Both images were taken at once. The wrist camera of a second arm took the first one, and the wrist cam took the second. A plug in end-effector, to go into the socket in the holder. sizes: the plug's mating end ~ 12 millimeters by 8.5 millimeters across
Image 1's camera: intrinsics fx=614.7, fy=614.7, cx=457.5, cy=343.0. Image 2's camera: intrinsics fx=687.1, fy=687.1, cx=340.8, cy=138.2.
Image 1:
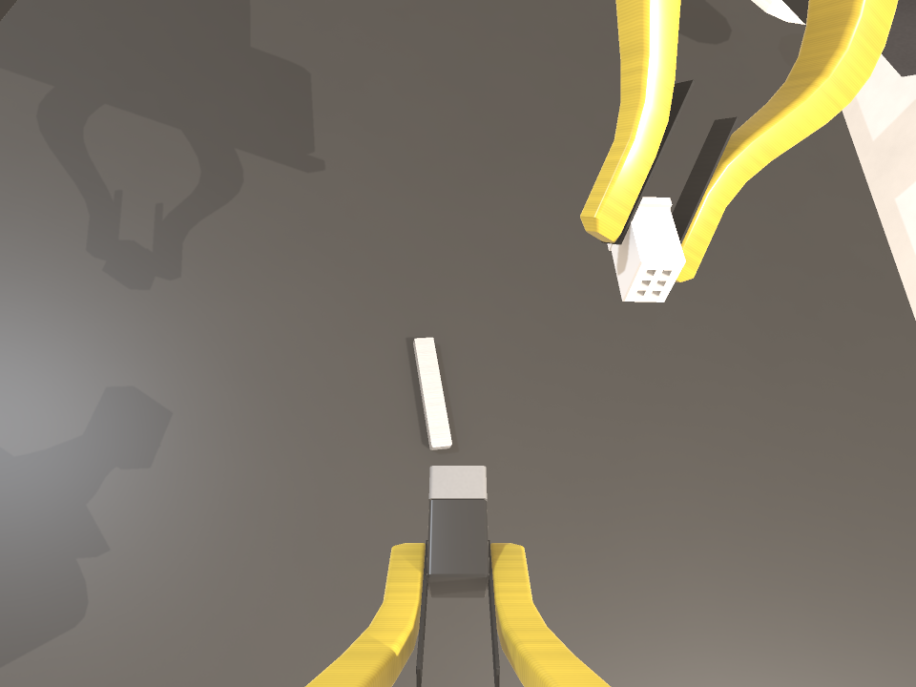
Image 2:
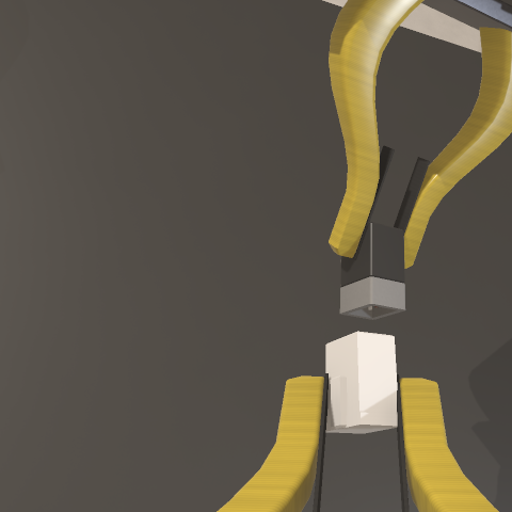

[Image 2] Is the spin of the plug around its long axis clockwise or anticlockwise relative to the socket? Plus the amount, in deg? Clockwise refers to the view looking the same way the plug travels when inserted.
3° anticlockwise
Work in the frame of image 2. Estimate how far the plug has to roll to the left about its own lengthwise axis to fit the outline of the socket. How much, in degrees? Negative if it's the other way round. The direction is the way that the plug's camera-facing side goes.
-3
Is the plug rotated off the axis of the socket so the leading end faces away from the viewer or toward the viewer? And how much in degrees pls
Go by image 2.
1° away
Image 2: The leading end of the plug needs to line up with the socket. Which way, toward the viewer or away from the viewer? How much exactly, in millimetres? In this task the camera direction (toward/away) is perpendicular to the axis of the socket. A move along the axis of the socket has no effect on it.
59.7 mm away
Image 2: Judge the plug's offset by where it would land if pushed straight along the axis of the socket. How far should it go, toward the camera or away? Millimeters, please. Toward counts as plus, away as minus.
-59.7 mm
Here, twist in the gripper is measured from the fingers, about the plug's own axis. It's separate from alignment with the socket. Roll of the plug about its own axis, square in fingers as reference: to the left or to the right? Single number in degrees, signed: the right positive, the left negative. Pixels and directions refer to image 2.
32
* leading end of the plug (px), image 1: (653, 283)
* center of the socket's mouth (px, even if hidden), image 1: (458, 480)
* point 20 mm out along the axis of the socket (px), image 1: (458, 406)
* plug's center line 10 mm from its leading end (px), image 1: (643, 244)
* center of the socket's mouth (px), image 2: (372, 312)
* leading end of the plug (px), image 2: (359, 339)
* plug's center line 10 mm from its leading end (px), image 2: (361, 392)
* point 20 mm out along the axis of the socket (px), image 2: (372, 385)
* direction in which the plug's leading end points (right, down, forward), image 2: [-0.02, -0.88, 0.48]
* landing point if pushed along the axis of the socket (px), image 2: (360, 245)
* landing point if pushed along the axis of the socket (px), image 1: (674, 366)
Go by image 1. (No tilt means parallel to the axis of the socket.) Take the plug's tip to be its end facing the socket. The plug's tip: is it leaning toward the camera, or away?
away
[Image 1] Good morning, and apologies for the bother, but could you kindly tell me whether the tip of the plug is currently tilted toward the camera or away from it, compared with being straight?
Away
